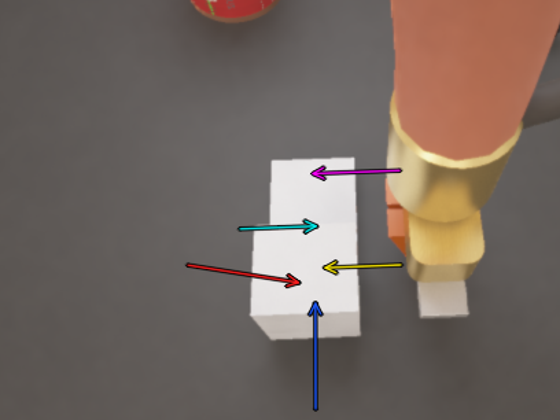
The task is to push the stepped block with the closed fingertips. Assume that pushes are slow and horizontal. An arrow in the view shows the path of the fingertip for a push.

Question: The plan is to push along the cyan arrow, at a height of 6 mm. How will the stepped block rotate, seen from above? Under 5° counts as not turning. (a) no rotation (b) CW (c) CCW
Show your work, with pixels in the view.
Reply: The push goes from [239, 228] to [316, 226].
In the view, it goes mostly right.
The center of mass is at [311, 262]. Projected to the push's height, it's at [314, 272].
The push's line passes above the center of mass.
Pushing right, above the center of mass, turns it clockwise.
Answer: b
